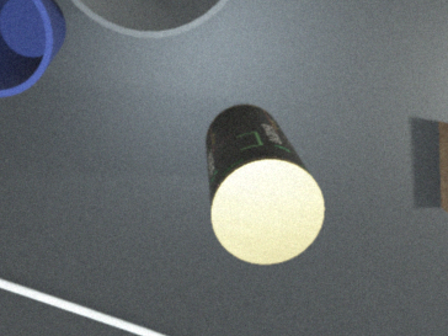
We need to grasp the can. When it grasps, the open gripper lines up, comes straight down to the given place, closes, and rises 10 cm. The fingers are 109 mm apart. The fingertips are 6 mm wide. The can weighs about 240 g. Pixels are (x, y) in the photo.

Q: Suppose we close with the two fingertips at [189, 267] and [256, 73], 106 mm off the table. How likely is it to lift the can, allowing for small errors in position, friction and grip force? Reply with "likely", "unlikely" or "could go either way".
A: could go either way
